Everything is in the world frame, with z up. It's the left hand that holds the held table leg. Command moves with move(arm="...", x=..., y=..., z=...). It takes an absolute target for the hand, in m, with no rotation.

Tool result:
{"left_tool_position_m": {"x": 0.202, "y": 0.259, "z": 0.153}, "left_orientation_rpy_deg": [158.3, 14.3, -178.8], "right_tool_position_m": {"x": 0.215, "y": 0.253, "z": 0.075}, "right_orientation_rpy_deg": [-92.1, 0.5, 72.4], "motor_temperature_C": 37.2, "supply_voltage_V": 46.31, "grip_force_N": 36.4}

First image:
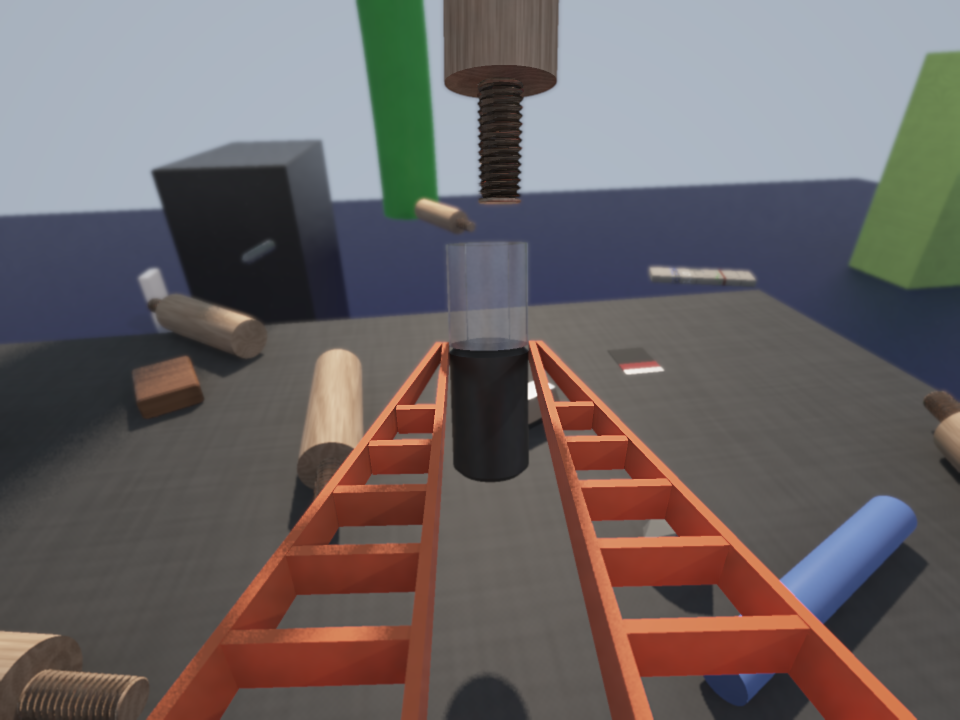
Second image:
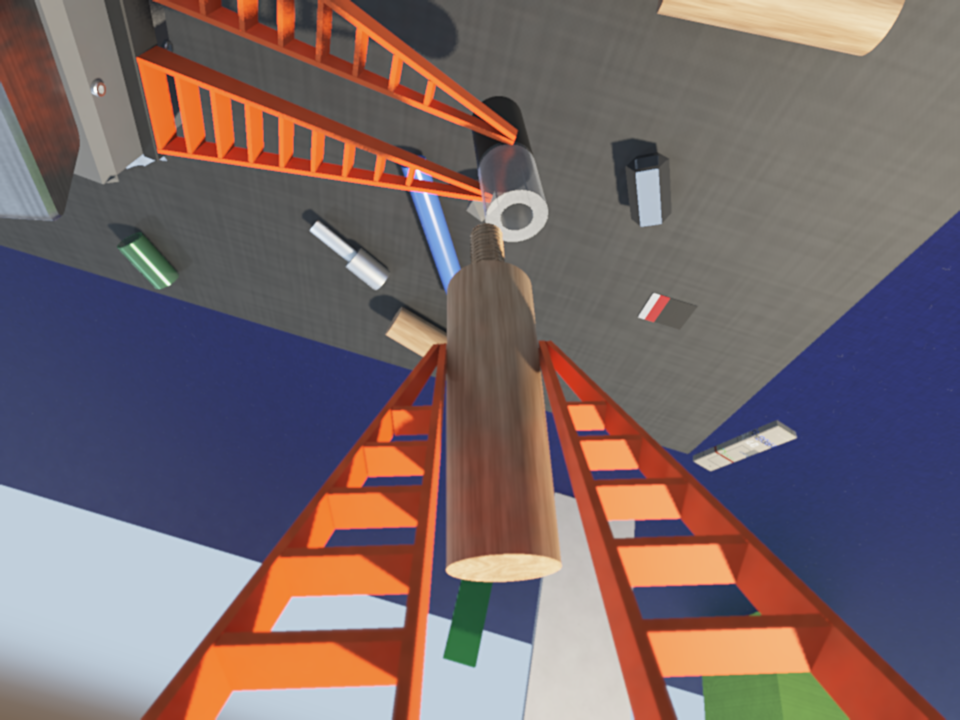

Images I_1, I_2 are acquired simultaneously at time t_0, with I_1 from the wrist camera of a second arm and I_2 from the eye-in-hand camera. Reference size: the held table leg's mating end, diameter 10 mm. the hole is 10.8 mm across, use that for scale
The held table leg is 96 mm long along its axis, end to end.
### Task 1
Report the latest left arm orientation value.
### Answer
[158.3, 14.3, -178.8]
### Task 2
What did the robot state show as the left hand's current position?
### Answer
{"x": 0.202, "y": 0.259, "z": 0.153}
